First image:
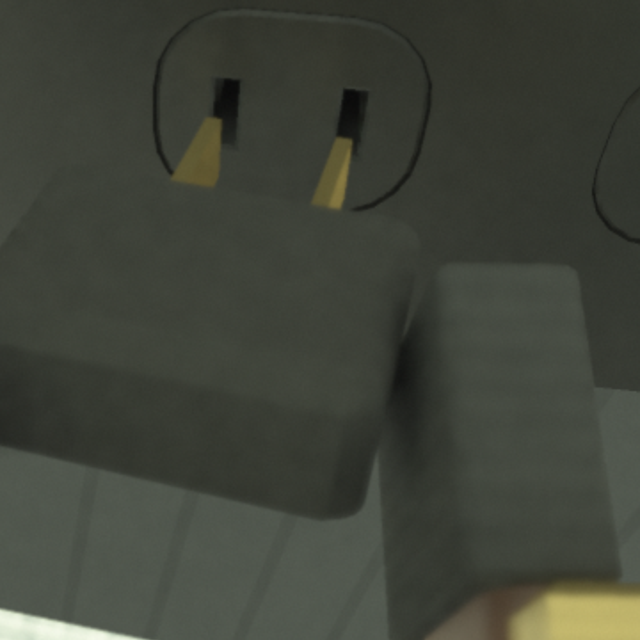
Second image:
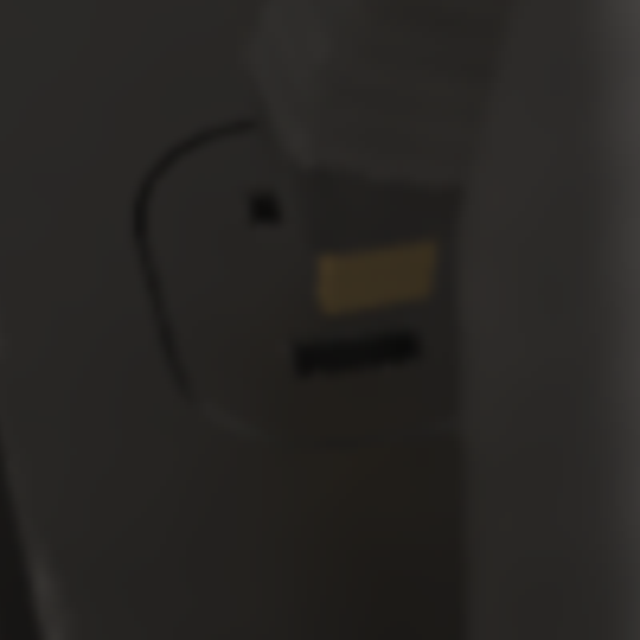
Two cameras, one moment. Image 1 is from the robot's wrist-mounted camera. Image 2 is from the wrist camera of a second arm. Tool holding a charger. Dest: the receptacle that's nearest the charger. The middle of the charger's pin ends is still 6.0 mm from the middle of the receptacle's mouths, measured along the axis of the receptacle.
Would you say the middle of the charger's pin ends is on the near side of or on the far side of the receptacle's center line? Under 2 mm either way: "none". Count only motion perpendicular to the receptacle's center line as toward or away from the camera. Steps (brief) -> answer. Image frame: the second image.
The second image: leading end at (347, 210), receptacle at (331, 273)
The first image: leading end at (276, 155), receptacle at (287, 119)
Let g be the gap along the axis, d the offset away from the second image's camera, and s the offset to the right in the second image
s ≈ 0.7 mm
In the second image it looks 3.7 mm out along the axis: 0.69 g + 0.73 d = 3.7
In the first image it looks -0.7 mm across the axis (right is positive): 0.96 d - 0.27 s = -0.7
Solving: g = 5.9 mm, d = -0.5 mm
Answer: none

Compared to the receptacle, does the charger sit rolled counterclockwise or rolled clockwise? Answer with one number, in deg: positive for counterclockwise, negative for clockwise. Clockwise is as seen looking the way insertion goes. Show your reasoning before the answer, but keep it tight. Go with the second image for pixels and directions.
Across its leading end, its midline runs from (295, 219) to (399, 201)
Matched to the receptacle, that would run from (295, 218) to (399, 202)
So it's rolled about 1° counterclockwise
Answer: 1

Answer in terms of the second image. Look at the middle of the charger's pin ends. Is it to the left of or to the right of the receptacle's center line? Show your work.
Leading end at (347, 210), receptacle at (331, 273)
Gap along the axis ≈ 6.0 mm
Pushed straight in, it lands at (343, 280)
Its miss has a component of 12.1 px right
Scale that way ≈ 16.62 px/mm
Offset = 12.1 / 16.62 = 0.7 mm
Answer: Right

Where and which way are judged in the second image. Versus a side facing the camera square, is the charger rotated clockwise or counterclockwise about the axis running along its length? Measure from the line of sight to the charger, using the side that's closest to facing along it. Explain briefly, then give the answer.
Across its leading end, its midline runs from (295, 219) to (399, 201)
Square to the camera, that would run from (294, 205) to (401, 215)
So it's rolled about 18° counterclockwise
Answer: Counterclockwise

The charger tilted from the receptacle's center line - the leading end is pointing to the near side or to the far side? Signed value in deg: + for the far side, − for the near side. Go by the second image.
9
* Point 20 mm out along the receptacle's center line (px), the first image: (274, 237)
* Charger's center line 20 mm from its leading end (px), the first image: (223, 274)
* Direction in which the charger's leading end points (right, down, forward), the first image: [0.30, -0.68, 0.67]
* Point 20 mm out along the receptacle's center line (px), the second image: (346, 30)
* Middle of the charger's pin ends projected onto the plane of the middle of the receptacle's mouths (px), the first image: (280, 123)
